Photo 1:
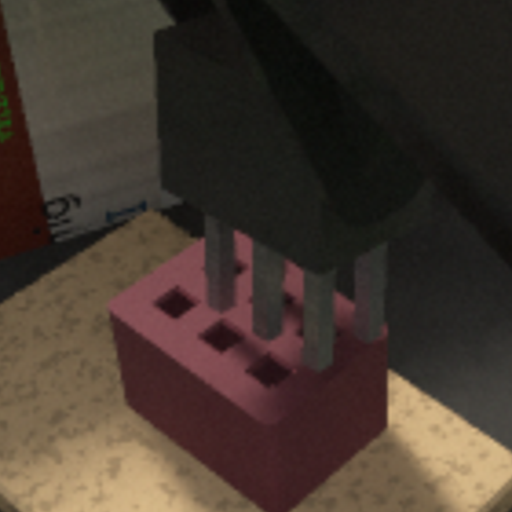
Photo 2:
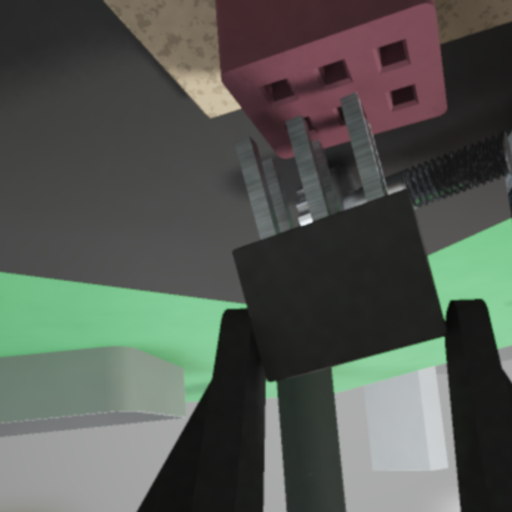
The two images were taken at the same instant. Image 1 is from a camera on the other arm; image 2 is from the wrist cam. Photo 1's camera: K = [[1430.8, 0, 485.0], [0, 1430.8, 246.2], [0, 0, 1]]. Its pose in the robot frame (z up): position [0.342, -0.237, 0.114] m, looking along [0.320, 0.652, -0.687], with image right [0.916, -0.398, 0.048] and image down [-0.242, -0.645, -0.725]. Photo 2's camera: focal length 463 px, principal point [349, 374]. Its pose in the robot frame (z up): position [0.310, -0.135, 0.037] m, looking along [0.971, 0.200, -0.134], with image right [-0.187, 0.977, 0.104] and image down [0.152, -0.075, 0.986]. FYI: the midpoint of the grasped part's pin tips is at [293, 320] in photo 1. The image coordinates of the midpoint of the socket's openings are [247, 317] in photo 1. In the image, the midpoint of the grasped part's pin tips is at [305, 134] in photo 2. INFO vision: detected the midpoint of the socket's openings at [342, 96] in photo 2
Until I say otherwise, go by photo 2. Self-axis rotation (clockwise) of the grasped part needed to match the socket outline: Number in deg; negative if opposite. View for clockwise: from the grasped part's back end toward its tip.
-1
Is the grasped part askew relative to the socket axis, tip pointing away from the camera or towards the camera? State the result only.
towards
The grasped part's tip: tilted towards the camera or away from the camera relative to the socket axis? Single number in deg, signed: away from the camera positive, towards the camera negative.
-9
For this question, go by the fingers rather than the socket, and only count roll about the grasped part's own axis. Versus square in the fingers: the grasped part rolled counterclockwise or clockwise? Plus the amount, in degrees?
counterclockwise, 13°
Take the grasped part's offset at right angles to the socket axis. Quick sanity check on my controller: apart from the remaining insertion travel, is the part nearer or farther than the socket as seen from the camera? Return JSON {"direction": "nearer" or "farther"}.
{"direction": "farther"}
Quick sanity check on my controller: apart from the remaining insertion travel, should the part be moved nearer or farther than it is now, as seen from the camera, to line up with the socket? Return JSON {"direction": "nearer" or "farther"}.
{"direction": "nearer"}
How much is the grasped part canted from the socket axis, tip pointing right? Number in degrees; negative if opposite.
-9
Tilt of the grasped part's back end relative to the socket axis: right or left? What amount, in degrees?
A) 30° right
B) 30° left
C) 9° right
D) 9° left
C
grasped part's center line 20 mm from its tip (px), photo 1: [295, 168]
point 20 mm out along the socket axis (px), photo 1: [235, 191]
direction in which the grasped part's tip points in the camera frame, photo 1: [-0.08, 0.85, 0.52]
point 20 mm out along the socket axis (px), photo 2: [357, 228]
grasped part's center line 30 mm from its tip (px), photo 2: [357, 329]
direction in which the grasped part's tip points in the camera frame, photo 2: [-0.26, -0.97, -0.01]
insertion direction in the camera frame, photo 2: [-0.10, -0.99, 0.13]
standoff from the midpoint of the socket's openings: 3.1 mm
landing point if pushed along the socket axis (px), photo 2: [303, 115]
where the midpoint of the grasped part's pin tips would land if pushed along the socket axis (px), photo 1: [295, 338]
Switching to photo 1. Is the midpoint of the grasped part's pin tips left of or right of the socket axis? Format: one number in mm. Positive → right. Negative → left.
5.4
